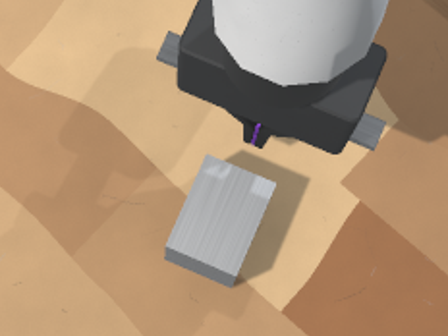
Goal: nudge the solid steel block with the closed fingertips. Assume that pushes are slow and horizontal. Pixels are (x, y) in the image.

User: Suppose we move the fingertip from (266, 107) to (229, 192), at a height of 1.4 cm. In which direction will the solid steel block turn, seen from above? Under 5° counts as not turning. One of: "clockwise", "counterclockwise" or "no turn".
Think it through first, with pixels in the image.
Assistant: In the image, it goes mostly down.
The center of mass is at (219, 222).
The push's line passes through the center of mass.
Pushing down, through the center of mass, slides it with almost no turn.
Answer: no turn
